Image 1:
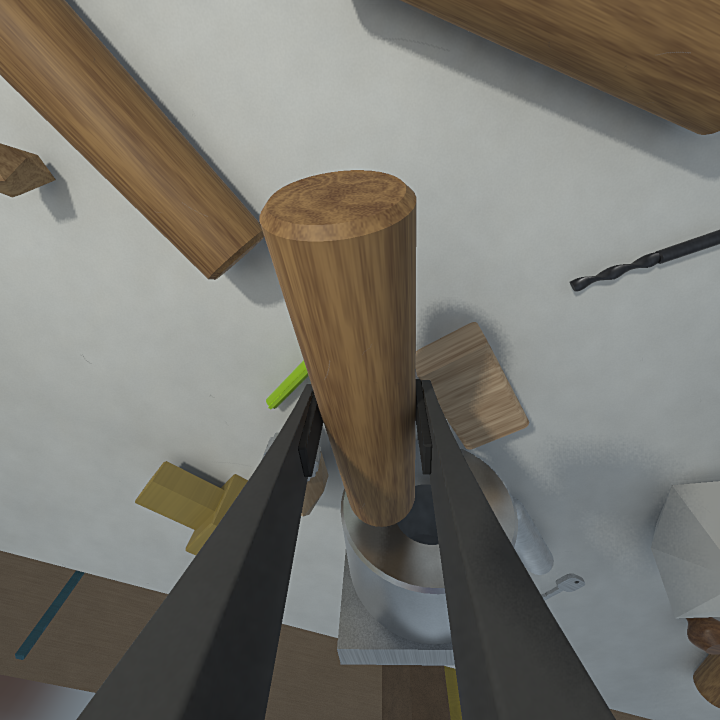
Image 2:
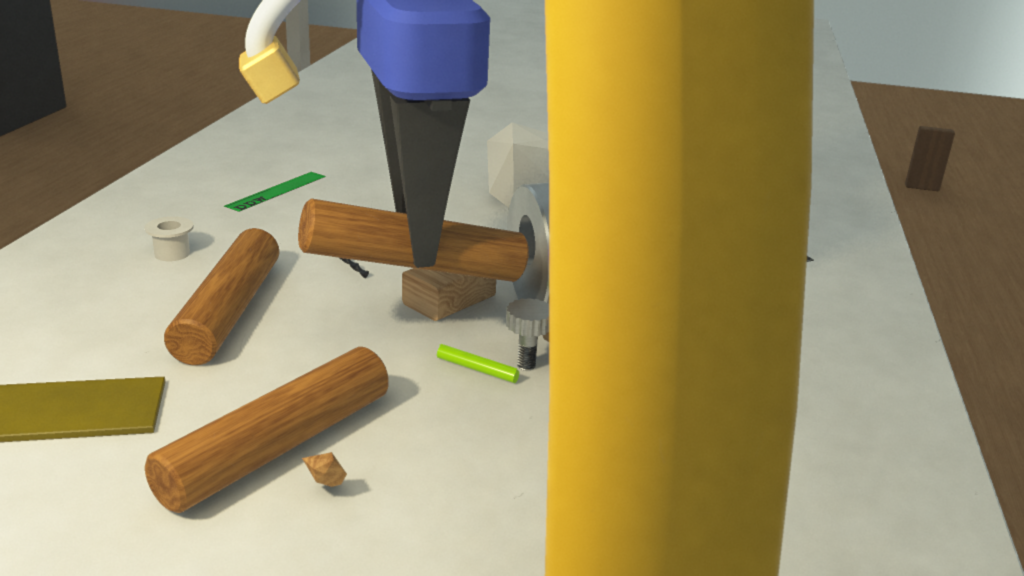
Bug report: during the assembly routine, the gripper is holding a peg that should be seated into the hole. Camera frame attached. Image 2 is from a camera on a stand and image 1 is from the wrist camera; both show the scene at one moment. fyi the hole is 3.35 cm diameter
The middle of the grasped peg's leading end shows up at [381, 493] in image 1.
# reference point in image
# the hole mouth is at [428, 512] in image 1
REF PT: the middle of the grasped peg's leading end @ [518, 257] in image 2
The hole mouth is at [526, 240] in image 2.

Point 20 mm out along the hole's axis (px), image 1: [429, 484]
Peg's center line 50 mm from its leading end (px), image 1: [373, 436]
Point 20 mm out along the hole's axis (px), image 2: [498, 242]
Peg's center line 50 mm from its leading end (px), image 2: [446, 246]
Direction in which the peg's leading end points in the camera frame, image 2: [0.90, 0.12, 0.42]
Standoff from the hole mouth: 13.1 mm
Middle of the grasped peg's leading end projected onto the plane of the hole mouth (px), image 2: [538, 255]
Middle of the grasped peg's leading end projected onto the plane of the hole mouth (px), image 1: [382, 510]
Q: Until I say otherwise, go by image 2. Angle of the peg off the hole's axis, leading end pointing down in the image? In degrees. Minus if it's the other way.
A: 12.5
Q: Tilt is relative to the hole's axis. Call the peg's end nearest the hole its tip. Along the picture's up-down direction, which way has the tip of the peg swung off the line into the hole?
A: Downward
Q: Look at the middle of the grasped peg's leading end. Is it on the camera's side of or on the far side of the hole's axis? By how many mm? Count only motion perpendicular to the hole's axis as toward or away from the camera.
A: Camera's side, 19.7 mm
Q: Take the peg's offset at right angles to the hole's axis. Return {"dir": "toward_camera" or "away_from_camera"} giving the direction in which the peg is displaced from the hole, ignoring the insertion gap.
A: {"dir": "toward_camera"}
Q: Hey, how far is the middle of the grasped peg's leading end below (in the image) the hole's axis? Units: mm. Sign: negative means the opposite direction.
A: 10.8
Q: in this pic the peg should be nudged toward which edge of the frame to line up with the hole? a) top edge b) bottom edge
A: a
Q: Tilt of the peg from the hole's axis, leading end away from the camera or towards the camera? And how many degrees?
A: Away, 7.8°
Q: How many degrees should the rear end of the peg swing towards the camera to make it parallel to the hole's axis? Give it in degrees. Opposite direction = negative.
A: -7.8
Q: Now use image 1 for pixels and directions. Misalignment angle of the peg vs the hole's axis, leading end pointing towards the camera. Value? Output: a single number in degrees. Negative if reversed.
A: -14.7
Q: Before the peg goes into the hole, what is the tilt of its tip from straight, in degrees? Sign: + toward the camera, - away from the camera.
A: -14.7°
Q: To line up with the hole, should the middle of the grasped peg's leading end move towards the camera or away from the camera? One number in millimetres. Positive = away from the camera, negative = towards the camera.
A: 0.0
